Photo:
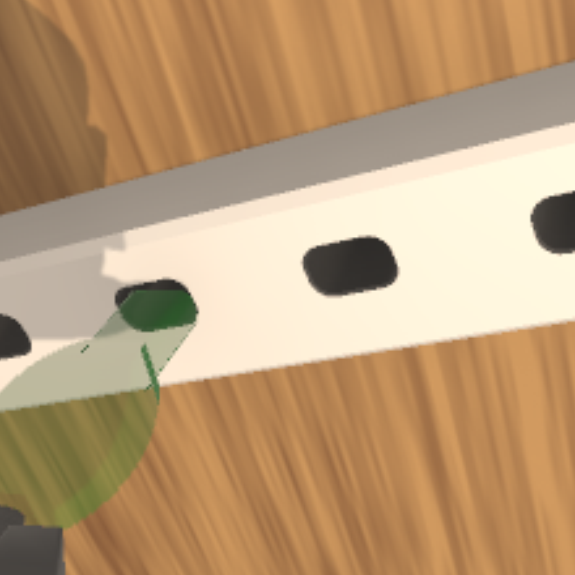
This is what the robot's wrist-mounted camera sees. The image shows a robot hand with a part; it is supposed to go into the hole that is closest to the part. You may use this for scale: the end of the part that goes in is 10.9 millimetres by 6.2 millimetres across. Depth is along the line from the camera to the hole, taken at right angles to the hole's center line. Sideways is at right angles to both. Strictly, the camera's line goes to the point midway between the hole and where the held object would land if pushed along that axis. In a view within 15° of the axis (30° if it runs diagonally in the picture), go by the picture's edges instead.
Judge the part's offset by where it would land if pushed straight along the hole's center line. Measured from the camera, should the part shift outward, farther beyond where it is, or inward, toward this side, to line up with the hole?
Outward

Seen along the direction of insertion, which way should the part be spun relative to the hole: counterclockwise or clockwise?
It should be spun counterclockwise.

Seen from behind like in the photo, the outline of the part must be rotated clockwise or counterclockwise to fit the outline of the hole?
counterclockwise

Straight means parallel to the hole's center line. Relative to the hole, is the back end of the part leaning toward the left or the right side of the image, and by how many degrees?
Toward the left side, 5.8 degrees

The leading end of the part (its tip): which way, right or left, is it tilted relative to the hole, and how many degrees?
Right, 5.8°

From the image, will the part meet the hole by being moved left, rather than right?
Yes

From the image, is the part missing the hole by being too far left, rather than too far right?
No

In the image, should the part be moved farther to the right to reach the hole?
No
